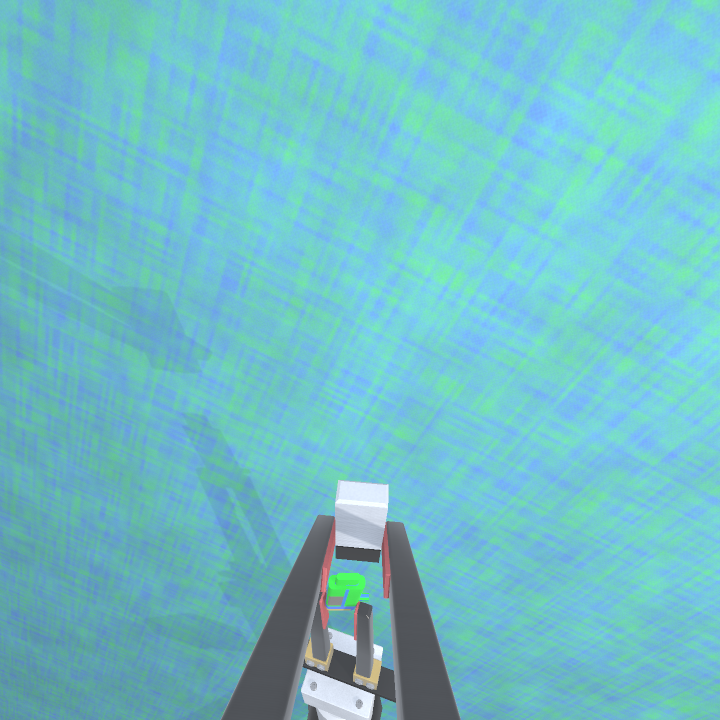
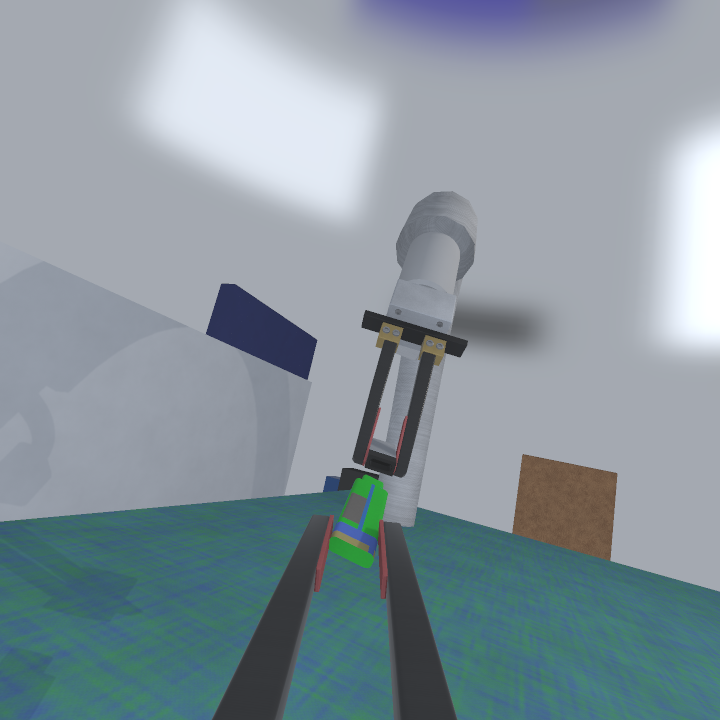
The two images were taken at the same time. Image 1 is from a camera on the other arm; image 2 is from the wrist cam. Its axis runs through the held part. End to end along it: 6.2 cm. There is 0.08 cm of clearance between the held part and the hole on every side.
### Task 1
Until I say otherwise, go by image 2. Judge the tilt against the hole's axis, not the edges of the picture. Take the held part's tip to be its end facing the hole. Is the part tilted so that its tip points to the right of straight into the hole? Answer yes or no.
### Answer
yes
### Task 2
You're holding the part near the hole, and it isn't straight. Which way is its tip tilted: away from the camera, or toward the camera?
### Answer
toward
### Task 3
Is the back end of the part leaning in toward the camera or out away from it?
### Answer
away
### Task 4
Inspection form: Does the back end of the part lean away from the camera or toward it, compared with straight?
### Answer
The back end leans 5.5° away from the camera.
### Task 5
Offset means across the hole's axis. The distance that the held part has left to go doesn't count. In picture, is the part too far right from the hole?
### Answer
No
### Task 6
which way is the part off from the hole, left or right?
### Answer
left
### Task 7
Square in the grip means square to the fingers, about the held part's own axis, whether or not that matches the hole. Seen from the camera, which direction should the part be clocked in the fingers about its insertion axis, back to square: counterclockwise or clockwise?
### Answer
counterclockwise
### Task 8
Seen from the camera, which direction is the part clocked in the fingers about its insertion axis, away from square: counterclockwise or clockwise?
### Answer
clockwise
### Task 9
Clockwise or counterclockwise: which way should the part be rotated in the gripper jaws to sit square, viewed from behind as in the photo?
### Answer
Counterclockwise
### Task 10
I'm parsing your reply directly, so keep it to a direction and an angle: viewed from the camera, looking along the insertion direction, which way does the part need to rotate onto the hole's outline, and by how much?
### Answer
counterclockwise 5.9°
